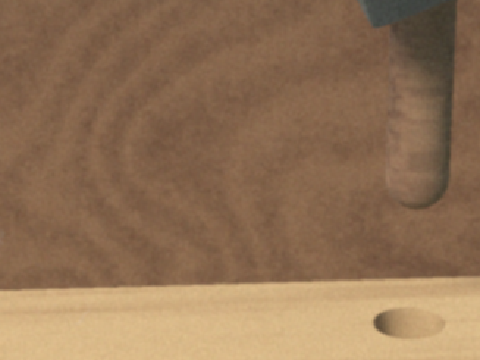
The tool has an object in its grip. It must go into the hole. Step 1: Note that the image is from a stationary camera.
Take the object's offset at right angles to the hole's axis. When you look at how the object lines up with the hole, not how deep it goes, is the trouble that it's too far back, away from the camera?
Yes
